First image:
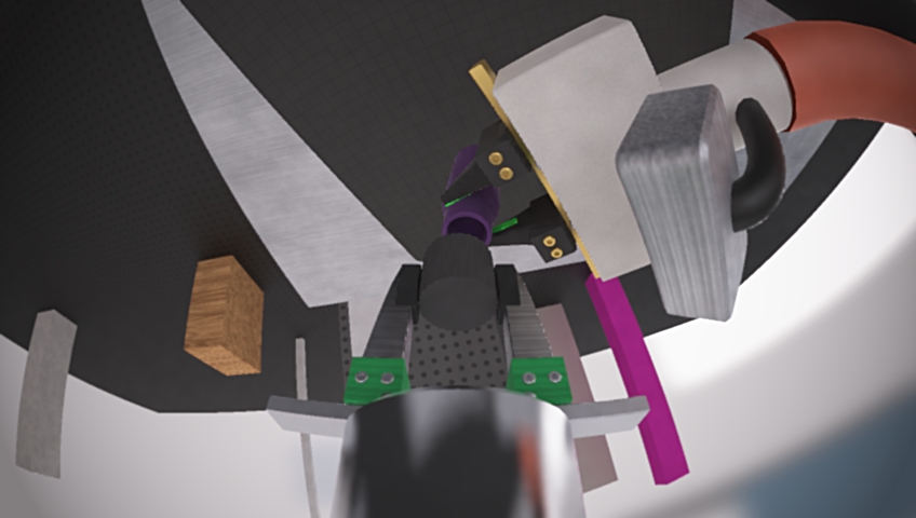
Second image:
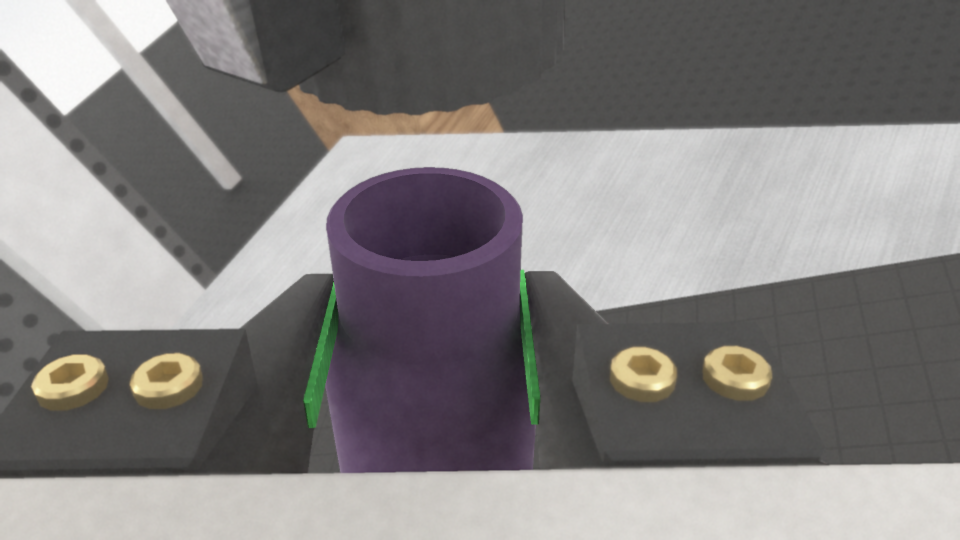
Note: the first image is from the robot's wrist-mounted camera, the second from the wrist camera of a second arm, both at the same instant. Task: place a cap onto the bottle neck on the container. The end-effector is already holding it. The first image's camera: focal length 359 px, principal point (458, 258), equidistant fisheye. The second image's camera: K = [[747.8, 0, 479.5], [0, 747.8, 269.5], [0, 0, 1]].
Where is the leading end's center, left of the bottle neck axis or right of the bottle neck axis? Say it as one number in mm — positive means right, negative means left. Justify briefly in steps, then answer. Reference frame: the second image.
Leading end at (424, 43), bottle neck at (424, 213)
Gap along the axis ≈ 21.1 mm
Pushed straight on, it lands at (431, 205)
Its miss has a component of 7.3 px right
Scale that way ≈ 7.92 px/mm
Offset = 7.3 / 7.92 = 0.9 mm
Answer: +0.9

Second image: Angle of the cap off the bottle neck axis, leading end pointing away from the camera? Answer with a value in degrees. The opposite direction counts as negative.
+5

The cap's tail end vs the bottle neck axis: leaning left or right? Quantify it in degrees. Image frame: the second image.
4° left

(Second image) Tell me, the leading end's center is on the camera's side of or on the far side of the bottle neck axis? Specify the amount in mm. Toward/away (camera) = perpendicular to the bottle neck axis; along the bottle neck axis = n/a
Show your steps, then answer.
The second image: leading end at (424, 43), bottle neck at (424, 213)
The first image: leading end at (458, 261), bottle neck at (466, 234)
Let g be the gap along the axis, d the offset away from the second image's camera, and s the offset to the right in the second image
s ≈ 0.9 mm
In the second image it looks 18.7 mm out along the axis: 0.84 g + 0.54 d = 18.7
In the first image it looks -1.9 mm across the axis (right is positive): -0.71 d - 0.7 s = -1.9
Solving: g = 21.1 mm, d = 1.8 mm
Answer: 1.8 mm to the far side
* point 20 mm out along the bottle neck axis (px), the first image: (462, 259)
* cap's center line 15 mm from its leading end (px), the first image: (458, 284)
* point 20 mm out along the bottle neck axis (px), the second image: (417, 59)
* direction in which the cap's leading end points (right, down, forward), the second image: [0.05, 0.74, 0.67]
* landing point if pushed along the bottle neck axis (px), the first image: (462, 234)

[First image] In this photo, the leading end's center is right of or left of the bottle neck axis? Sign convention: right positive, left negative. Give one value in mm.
-1.9
